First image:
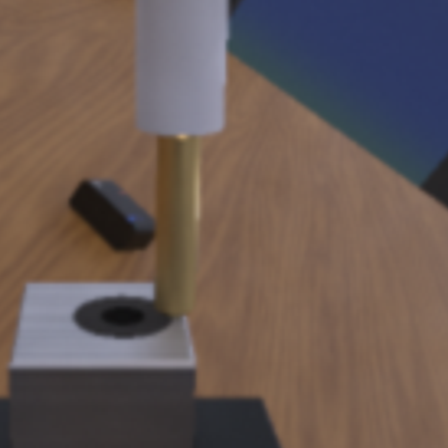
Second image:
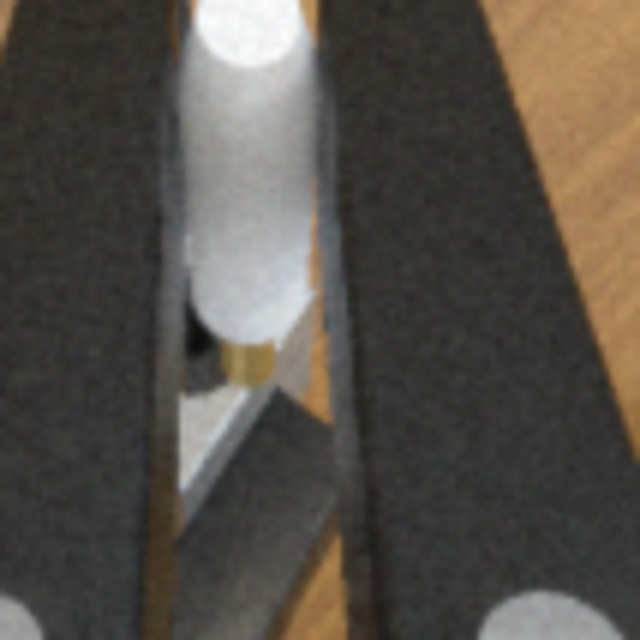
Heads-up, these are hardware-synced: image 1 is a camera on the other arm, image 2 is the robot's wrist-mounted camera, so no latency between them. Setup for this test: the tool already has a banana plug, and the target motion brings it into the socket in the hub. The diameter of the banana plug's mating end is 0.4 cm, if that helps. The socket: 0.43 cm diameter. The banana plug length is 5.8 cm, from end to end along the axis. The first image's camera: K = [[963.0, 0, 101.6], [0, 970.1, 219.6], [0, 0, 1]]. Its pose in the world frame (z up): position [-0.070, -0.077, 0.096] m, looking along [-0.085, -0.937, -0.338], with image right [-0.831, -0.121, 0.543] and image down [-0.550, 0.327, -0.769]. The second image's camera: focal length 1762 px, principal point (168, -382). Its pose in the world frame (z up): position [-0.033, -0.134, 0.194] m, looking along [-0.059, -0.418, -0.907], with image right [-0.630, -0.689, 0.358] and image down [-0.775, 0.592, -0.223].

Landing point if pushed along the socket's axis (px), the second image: (248, 363)
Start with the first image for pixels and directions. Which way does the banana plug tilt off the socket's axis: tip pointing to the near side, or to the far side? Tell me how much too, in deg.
1° to the near side
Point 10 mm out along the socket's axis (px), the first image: (123, 216)
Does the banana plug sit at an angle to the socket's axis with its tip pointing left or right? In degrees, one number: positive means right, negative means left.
0
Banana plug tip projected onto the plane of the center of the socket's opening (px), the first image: (174, 313)
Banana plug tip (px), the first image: (174, 311)
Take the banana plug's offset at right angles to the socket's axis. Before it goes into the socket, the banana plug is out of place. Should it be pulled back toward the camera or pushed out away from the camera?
Pulled back
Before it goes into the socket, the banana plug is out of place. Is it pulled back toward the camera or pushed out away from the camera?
Pushed out
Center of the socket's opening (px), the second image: (190, 330)
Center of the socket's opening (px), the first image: (122, 316)
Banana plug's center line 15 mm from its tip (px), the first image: (178, 158)
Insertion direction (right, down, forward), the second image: [0.04, 0.61, 0.79]
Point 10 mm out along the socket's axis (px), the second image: (185, 289)
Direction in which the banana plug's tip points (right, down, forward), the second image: [0.03, 0.62, 0.78]
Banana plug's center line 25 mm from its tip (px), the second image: (248, 247)
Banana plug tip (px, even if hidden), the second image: (248, 363)
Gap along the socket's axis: 0 mm
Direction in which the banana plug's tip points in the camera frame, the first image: [0.00, 0.95, 0.31]
